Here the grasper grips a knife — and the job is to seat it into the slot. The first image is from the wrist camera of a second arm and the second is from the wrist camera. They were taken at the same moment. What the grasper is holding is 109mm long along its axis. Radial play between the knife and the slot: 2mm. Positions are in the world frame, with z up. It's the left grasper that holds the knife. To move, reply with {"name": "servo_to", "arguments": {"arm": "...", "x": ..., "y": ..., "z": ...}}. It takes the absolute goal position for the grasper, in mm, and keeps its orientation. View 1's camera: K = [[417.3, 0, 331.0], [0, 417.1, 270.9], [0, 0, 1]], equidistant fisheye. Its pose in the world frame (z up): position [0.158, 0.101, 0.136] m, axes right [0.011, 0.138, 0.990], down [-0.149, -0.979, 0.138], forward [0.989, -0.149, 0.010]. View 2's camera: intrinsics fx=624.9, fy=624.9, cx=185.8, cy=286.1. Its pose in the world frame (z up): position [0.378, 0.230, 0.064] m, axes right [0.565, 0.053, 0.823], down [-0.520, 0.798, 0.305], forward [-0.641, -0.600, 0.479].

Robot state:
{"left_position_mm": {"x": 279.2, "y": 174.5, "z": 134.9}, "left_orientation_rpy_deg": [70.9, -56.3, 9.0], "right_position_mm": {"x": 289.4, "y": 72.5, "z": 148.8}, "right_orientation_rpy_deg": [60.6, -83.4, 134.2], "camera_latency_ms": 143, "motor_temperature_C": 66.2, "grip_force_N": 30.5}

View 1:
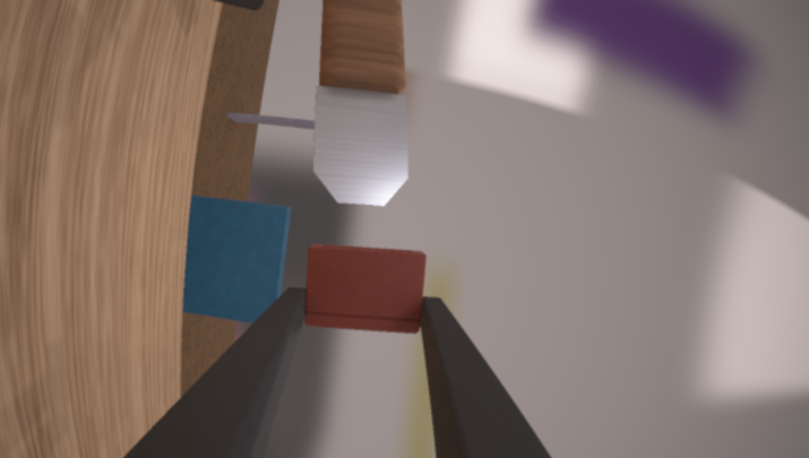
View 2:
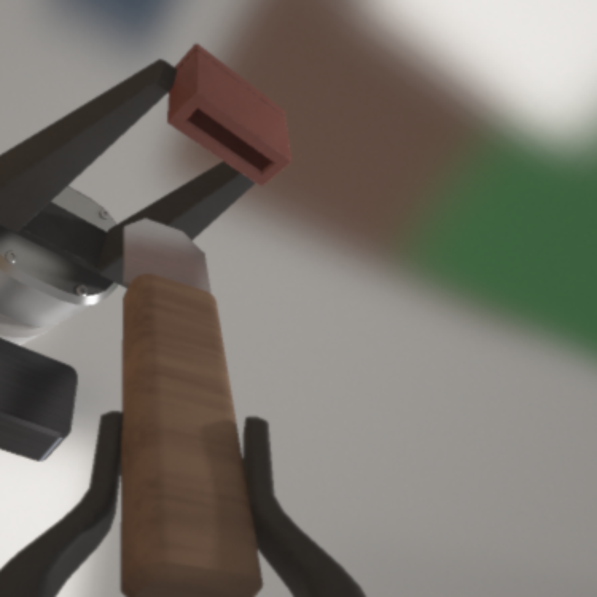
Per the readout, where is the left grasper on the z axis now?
134.9
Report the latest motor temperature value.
66.2 C
